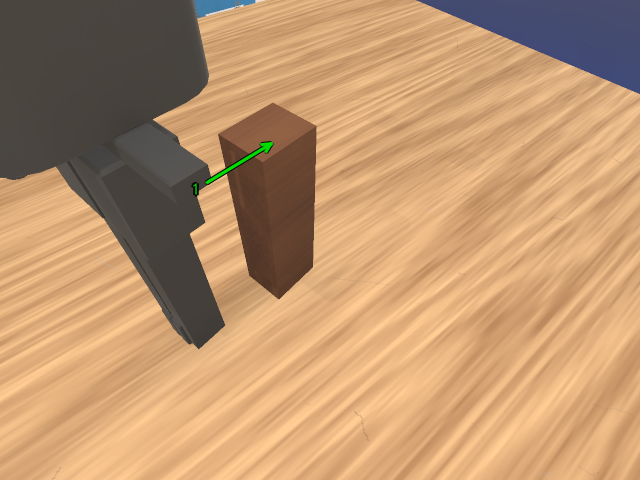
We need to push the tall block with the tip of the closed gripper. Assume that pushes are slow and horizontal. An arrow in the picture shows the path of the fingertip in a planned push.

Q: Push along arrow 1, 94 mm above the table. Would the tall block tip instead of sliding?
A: Yes
